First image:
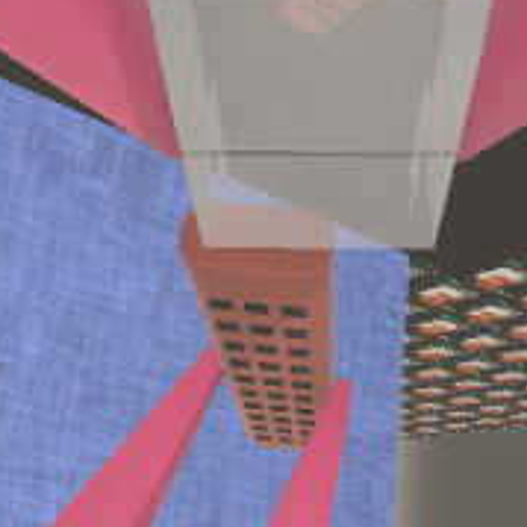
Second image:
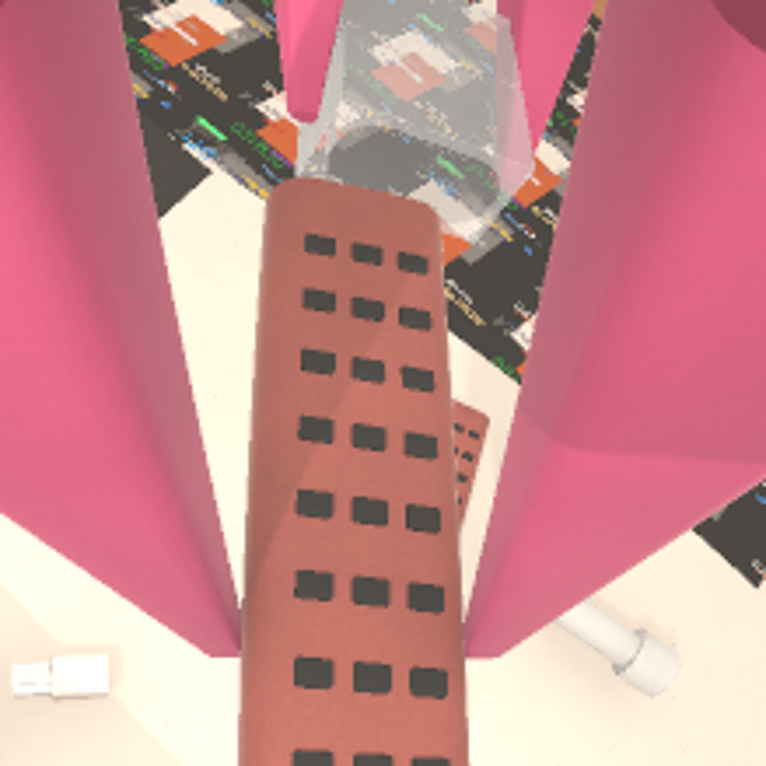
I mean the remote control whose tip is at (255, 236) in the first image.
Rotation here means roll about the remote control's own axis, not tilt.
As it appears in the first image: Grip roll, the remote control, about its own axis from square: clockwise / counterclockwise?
counterclockwise
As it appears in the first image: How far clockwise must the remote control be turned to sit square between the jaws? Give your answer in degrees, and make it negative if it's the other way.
17
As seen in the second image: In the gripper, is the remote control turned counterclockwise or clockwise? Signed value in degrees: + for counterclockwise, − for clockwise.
-17
